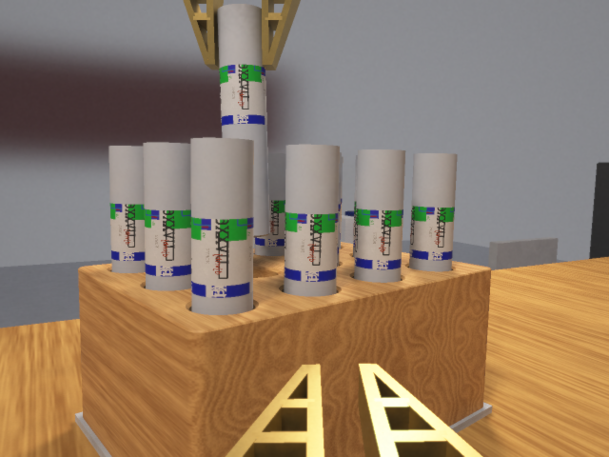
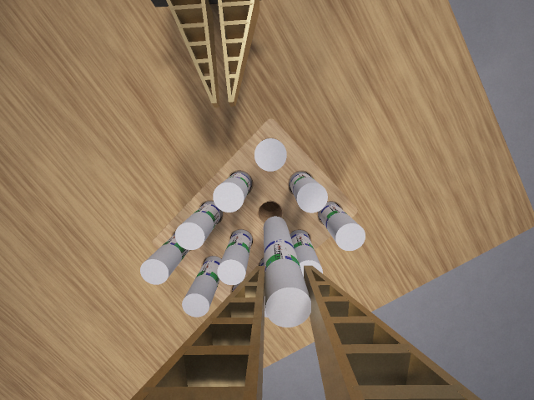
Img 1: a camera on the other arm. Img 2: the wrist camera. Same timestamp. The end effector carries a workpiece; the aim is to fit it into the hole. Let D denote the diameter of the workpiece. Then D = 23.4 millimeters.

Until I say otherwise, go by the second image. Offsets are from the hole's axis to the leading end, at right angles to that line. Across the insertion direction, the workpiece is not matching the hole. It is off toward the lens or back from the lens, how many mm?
Back from the lens, 9 mm.

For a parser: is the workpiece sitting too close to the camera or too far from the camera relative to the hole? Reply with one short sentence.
It is too far from the camera.
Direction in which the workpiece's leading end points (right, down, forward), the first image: [0.02, 0.99, 0.10]
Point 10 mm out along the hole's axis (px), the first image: (254,252)
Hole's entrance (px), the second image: (270,213)
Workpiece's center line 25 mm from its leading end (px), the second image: (276,237)
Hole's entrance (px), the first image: (254,272)
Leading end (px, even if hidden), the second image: (275,227)
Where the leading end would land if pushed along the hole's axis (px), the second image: (274,221)
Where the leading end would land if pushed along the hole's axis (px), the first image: (248,268)

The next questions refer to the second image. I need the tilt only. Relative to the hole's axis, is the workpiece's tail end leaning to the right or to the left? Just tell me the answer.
Right

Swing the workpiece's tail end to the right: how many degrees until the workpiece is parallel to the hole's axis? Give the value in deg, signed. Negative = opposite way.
-2
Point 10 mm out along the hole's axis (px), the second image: (270,216)
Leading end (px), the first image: (248,235)
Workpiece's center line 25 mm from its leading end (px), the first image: (246,188)

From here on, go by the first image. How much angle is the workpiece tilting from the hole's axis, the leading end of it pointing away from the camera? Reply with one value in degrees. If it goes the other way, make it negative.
-1
